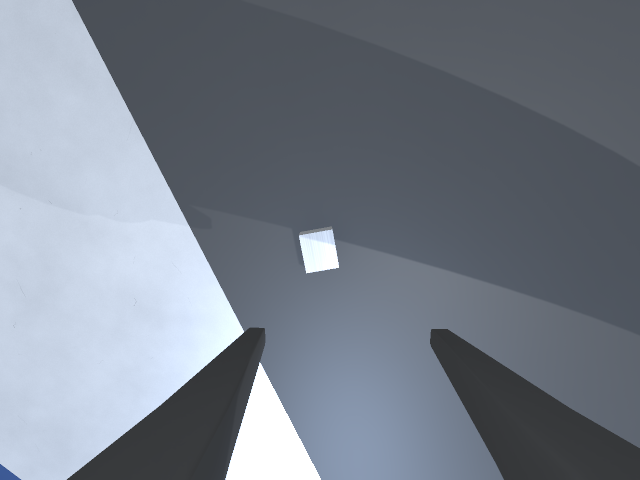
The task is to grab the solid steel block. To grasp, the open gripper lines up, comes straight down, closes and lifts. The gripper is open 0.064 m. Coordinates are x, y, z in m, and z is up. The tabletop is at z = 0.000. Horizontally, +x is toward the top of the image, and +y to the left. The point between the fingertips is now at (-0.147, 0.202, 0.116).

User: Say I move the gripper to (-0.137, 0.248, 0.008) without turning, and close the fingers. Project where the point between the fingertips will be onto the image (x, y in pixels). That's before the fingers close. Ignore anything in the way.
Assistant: (272, 248)

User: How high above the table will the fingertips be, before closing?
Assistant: 0.008 m

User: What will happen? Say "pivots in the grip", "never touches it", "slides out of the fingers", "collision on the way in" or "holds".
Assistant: collision on the way in

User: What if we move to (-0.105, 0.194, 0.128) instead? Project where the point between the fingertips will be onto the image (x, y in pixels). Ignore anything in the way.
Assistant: (378, 237)

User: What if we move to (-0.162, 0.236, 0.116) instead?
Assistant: (260, 369)

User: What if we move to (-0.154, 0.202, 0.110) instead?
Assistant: (346, 346)

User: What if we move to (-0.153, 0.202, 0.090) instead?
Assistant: (343, 321)

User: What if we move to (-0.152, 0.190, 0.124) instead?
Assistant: (381, 360)

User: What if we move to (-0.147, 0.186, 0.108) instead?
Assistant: (384, 326)

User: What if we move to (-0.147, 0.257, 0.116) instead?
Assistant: (205, 335)

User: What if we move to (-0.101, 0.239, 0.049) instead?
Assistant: (274, 203)
